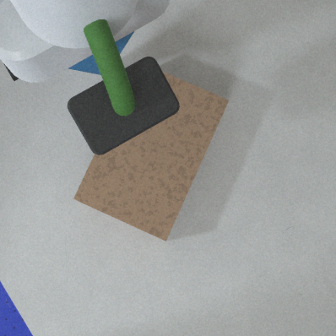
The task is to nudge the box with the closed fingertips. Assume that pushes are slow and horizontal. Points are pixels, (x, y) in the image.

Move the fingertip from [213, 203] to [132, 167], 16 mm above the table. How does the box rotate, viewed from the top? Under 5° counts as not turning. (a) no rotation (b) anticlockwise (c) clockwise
c
